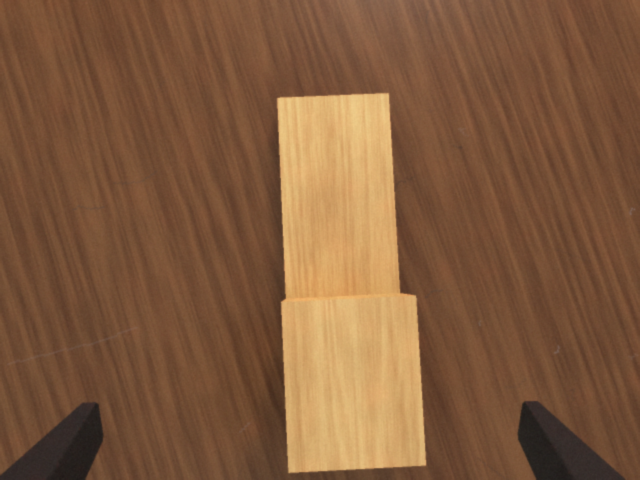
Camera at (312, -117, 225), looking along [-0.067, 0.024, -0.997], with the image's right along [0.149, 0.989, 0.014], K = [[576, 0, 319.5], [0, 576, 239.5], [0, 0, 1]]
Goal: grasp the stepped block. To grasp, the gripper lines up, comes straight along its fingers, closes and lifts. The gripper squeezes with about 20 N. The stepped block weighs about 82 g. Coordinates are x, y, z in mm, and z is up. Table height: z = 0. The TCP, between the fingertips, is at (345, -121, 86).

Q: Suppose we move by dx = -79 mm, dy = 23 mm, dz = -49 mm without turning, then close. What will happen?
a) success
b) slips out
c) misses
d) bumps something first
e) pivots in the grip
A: c

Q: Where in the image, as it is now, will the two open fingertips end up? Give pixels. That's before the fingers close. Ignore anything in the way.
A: (194, 131) and (494, 132)

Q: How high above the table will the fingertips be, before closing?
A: 37 mm

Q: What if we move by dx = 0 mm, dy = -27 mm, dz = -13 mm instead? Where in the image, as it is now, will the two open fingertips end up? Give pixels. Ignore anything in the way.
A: (14, 424) and (400, 422)

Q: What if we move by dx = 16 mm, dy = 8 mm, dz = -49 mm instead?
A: (189, 427) and (498, 426)

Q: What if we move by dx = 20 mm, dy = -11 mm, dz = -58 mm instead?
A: (140, 443) and (436, 442)

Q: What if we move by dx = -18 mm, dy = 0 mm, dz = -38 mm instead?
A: (139, 329) and (464, 329)
